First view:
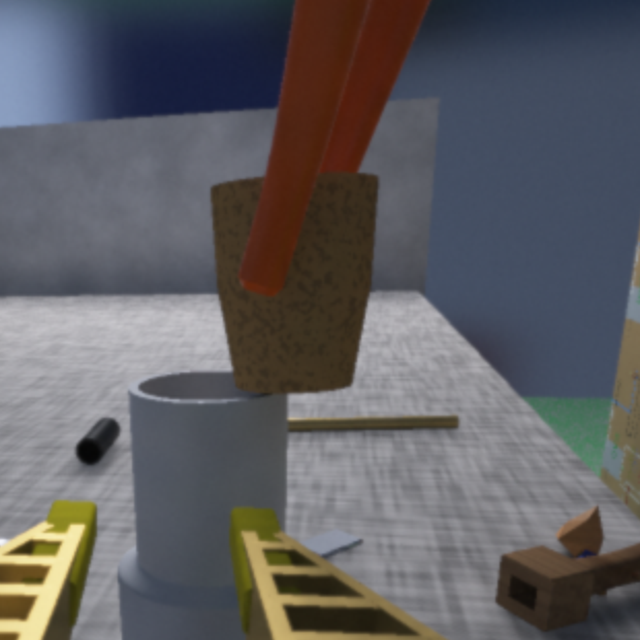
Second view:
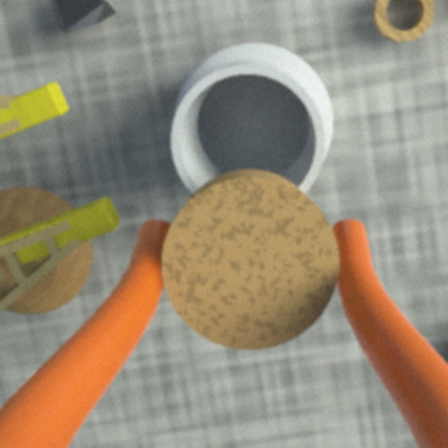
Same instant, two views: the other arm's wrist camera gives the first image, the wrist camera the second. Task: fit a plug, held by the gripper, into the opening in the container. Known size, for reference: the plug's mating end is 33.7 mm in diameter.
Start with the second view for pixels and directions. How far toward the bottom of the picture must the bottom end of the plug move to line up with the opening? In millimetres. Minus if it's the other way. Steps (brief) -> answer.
Leading end at (247, 225), opening at (248, 142)
Gap along the axis ≈ 1.0 mm
Pushed straight in, it lands at (247, 224)
Its miss has a component of 81.7 px toward the bottom of the picture
Scale that way ≈ 3.91 px/mm
Offset = 81.7 / 3.91 = 20.9 mm
Answer: -20.9
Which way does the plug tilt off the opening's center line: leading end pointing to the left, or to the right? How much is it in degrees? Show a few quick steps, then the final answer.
Leading end at (247, 225)
30 mm back along its center line: (249, 250)
If it were straight, that would be at (242, 255)
The difference has a component of 7.4 px to the right
At about 4.6 px/mm, that's 7.4 / 4.6 = 1.6 mm
Its back end leans asin(1.6 / 30) = 3° that way, so its leading end points to the left
Answer: Left, 3 degrees
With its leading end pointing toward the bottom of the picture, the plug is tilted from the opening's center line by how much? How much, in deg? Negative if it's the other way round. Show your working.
Leading end at (247, 225)
30 mm back along its center line: (249, 250)
If it were straight, that would be at (242, 255)
The difference has a component of 4.4 px toward the top of the picture
At about 4.45 px/mm, that's 4.4 / 4.45 = 1.0 mm
Its back end leans asin(1.0 / 30) = 2° that way, so its leading end points toward the bottom of the picture
Answer: 2
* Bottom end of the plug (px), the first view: (293, 384)
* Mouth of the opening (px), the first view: (207, 384)
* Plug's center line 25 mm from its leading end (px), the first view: (293, 272)
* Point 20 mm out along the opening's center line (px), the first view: (206, 300)
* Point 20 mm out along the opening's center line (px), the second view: (245, 153)
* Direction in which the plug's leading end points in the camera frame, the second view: [-0.05, -0.18, 0.98]
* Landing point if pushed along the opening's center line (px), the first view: (293, 388)
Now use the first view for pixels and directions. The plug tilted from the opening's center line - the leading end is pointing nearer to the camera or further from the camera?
Nearer
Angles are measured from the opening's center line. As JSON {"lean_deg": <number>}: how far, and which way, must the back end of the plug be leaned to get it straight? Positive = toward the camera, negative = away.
{"lean_deg": 3}
